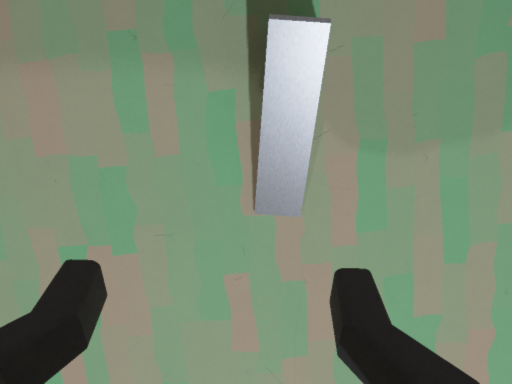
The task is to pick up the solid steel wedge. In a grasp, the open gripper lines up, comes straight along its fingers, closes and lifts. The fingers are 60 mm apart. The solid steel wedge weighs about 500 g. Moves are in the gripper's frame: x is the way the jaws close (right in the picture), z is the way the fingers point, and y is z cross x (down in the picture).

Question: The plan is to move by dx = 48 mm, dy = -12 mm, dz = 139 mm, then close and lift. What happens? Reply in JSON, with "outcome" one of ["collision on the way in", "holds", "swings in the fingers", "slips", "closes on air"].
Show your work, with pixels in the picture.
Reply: Open fingertips: (277, 59) and (399, 63)
Their height above the table: 14 mm
Way in: a finger hits the solid steel wedge at (275, 59).
Answer: {"outcome": "collision on the way in"}

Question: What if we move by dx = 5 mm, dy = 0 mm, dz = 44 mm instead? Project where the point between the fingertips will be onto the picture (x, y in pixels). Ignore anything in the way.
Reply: (244, 189)

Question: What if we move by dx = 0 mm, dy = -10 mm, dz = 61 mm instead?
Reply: (232, 139)

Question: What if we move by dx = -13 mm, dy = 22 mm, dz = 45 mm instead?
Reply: (194, 235)

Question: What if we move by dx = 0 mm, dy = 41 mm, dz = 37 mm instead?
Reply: (229, 287)
